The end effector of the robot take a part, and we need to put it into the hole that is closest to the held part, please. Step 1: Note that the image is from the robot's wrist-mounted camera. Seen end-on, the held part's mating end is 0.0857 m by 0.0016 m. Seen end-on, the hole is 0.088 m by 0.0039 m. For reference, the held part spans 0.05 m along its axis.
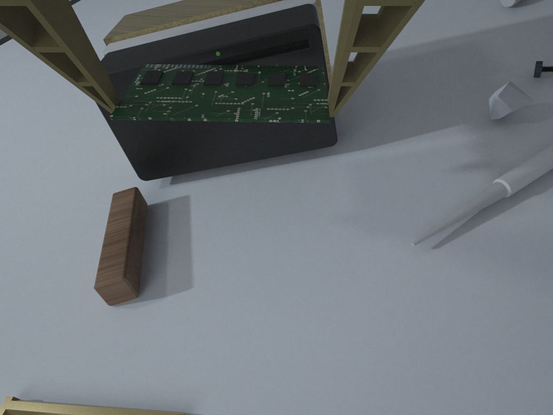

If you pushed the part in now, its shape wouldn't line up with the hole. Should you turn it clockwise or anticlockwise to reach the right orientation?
Turn it anticlockwise.

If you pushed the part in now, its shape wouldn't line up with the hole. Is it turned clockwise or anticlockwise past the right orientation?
It's turned clockwise past it.

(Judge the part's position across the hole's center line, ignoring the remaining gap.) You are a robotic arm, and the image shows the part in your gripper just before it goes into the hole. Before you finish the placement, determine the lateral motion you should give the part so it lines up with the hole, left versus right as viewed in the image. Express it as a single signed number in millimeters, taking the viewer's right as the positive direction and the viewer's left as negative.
-5.8 mm

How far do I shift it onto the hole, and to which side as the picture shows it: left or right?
5.8 mm to the left

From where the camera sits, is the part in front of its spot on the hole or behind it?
in front

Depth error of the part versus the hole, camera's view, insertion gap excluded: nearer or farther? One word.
nearer

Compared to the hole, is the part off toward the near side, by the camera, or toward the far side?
Toward the near side, 3.8 mm.
